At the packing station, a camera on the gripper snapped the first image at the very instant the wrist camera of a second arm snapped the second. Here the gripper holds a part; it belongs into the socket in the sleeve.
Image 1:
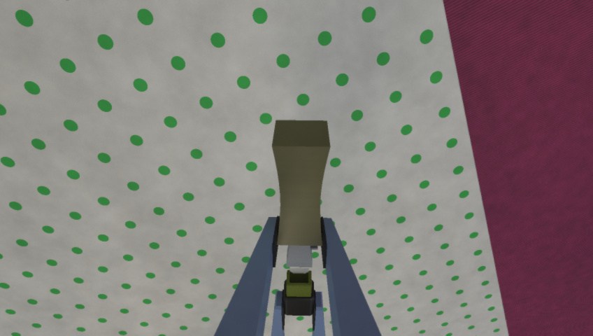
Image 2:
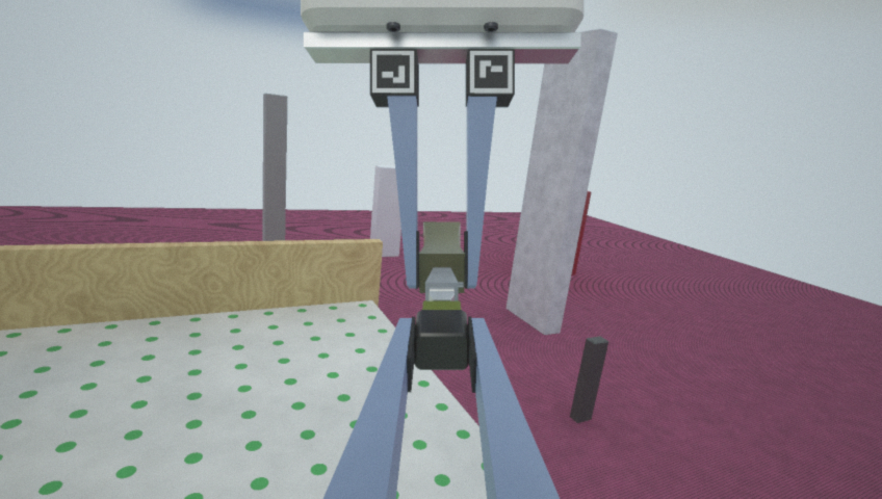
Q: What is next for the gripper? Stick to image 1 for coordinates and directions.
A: It's lined up and straight, so slide it straight in.
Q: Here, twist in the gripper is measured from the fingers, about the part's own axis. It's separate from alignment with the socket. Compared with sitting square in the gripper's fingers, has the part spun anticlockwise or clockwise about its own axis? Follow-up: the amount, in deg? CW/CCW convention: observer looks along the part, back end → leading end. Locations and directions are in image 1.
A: 0.0°
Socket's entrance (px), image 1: (299, 277)
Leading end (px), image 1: (299, 270)
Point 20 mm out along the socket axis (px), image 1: (299, 249)
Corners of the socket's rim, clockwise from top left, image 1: (289, 272), (308, 272), (308, 282), (289, 282)
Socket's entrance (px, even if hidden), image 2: (441, 312)
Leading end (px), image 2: (441, 304)
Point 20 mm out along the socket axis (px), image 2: (441, 286)
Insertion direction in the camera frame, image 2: [0.00, 0.32, -0.95]
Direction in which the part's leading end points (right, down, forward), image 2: [0.00, 0.32, -0.95]
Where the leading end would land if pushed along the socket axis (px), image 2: (441, 312)
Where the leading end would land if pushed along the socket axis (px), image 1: (299, 277)
